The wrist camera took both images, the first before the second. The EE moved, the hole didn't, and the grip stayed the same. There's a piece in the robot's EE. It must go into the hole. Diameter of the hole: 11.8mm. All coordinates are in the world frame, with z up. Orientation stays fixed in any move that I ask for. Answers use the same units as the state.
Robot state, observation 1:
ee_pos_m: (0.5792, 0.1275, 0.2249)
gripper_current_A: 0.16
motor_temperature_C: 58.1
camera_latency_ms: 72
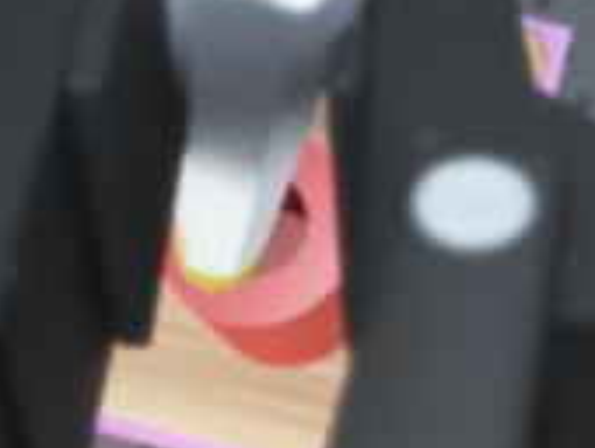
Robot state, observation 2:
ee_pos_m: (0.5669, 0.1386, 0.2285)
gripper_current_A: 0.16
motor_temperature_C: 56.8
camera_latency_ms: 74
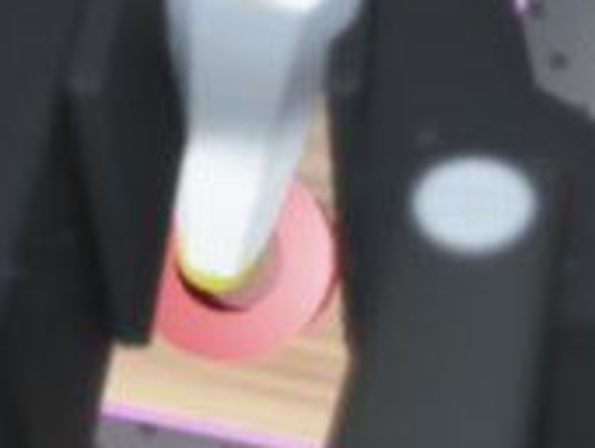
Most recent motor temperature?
56.8 C
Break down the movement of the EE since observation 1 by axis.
(-0.0123, 0.0111, 0.0036)
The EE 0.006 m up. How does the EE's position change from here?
(0.0000, 0.0000, 0.0060)
